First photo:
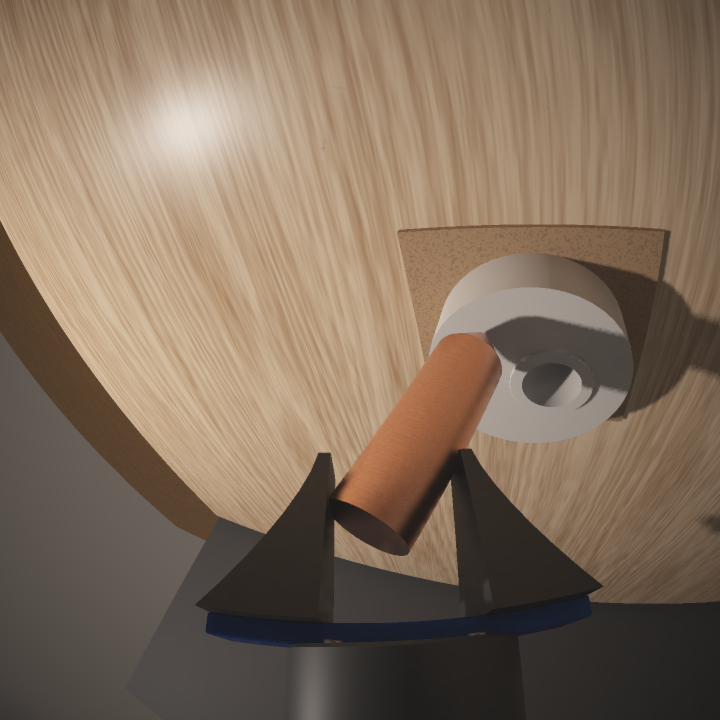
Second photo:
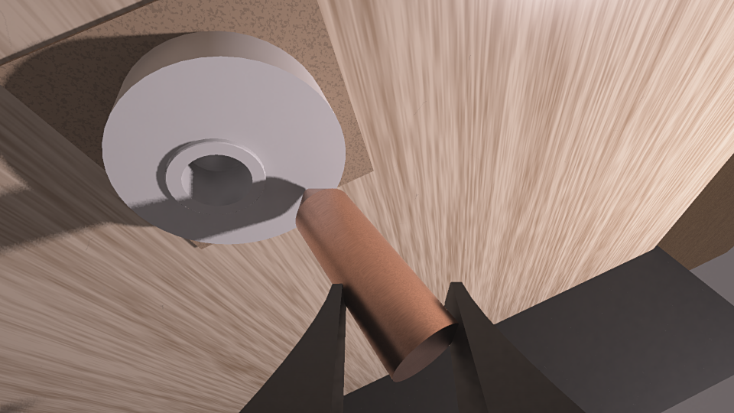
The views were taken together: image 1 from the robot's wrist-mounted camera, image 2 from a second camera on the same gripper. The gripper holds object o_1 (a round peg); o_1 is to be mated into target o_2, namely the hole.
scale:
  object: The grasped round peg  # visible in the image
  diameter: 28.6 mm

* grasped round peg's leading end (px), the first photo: (481, 337)
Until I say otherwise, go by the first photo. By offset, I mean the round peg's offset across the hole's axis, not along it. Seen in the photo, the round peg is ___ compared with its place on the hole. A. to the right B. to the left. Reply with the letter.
B
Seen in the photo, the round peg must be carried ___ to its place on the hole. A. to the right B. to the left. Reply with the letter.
A
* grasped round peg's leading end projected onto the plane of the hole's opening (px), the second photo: (308, 192)
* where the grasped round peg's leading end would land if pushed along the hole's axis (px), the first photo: (482, 336)
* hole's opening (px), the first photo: (551, 386)
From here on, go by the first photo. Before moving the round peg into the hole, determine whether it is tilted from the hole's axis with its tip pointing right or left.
right
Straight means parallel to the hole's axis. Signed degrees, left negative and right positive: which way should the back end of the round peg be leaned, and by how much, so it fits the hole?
+12°
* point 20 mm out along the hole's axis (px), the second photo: (219, 212)
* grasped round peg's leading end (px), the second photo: (308, 193)
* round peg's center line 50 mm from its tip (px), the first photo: (433, 422)
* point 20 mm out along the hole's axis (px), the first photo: (551, 419)
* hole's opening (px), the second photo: (218, 181)
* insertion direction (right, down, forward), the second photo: [-0.34, -0.66, 0.67]
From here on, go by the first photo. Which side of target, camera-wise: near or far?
Near.
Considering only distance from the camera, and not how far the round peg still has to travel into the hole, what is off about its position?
It is too close to the camera
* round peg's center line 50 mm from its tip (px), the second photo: (358, 260)
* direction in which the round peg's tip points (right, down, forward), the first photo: [0.53, -0.62, 0.58]
